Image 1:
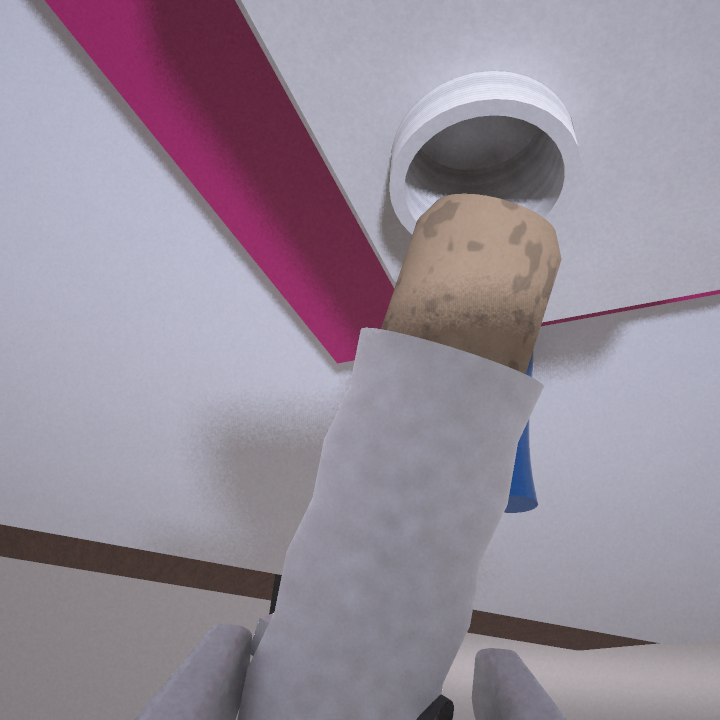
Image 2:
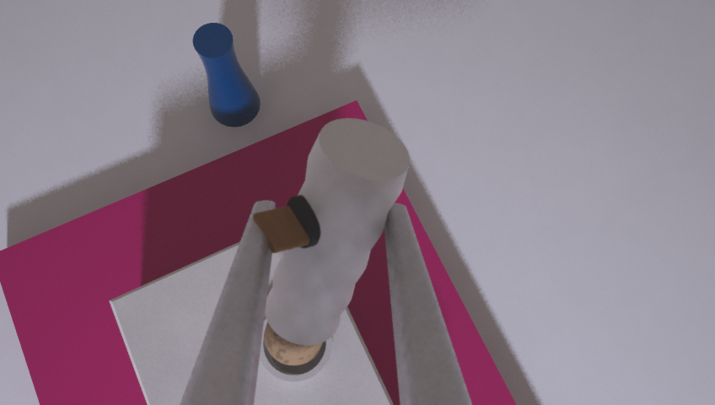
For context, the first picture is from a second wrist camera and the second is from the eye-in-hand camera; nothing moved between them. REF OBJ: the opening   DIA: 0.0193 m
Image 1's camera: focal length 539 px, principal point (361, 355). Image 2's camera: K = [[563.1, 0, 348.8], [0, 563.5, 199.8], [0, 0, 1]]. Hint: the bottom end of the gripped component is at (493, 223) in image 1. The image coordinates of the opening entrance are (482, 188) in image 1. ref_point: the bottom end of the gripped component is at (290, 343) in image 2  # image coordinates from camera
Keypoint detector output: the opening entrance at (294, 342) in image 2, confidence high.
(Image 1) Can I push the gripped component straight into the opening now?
No. Swing the gripped component's back end 22° right and 26° to the near side, pivoting on its tip. Shift the gripped component 0.9 mm left. Then guide it straight in.
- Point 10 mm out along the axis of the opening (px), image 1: (486, 245)
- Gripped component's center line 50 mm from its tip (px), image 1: (357, 645)
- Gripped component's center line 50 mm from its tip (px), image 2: (333, 230)
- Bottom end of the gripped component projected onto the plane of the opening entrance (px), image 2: (292, 344)
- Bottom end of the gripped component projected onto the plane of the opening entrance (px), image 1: (489, 185)

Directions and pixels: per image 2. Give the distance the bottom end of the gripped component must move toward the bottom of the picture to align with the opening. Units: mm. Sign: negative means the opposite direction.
-0.5
